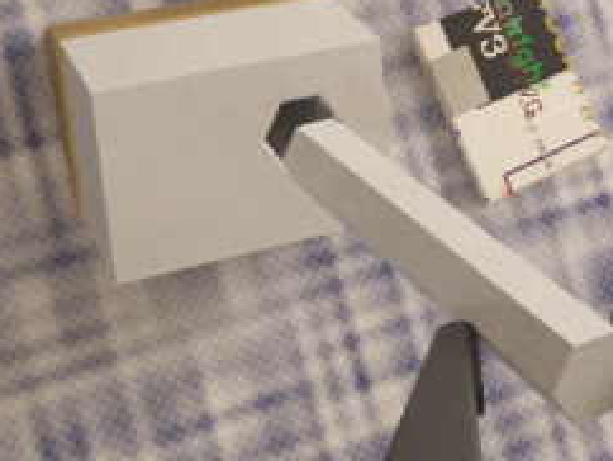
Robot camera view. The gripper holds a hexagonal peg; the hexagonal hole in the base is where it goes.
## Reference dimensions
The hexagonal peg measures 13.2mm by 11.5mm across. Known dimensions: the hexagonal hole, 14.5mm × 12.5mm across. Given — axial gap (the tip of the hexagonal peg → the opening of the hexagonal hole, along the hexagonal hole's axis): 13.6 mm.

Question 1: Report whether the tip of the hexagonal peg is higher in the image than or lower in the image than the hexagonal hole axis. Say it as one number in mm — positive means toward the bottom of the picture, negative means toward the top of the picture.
-1.8
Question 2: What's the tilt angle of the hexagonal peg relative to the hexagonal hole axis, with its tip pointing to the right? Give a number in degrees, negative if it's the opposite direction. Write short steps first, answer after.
Tip at (317, 153)
50 mm back along its center line: (467, 274)
If it were straight, that would be at (434, 283)
The difference has a component of 34.0 px to the right
At about 6.63 px/mm, that's 34.0 / 6.63 = 5.1 mm
Its back end leans asin(5.1 / 50) = 6° that way, so its tip points to the left
Answer: -6
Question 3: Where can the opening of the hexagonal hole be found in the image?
(303, 132)
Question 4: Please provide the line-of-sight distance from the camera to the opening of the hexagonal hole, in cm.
26.3 cm
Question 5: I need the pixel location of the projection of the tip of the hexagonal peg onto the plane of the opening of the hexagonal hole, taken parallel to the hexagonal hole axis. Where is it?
(291, 125)
